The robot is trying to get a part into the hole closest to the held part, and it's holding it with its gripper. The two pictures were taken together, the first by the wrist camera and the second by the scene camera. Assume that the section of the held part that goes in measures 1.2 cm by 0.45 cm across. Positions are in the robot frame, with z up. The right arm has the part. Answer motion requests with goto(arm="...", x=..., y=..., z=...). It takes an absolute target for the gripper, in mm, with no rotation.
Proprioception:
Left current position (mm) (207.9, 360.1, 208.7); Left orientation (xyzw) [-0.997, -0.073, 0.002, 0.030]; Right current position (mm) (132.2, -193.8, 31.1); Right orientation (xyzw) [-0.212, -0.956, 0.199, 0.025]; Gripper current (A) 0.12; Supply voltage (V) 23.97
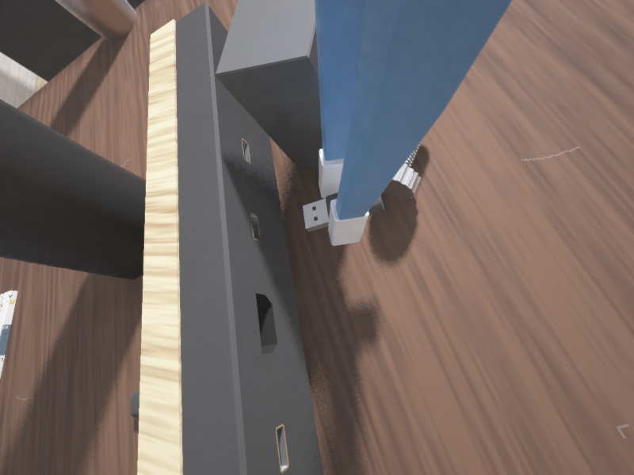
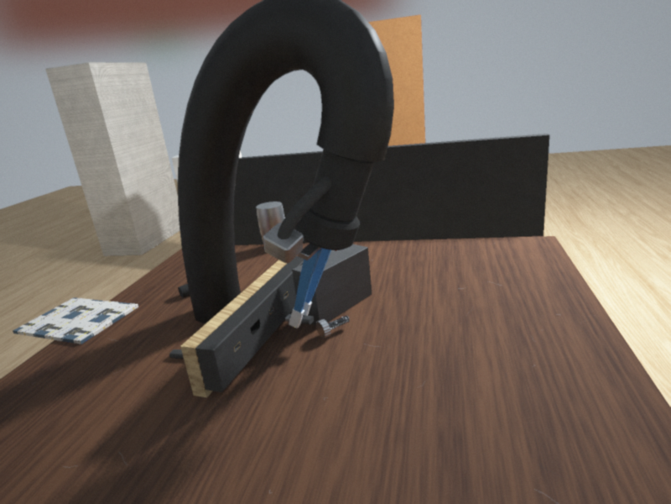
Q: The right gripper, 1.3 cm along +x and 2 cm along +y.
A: goto(arm="right", x=145.2, y=-173.8, z=31.1)
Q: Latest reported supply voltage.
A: 23.97 V
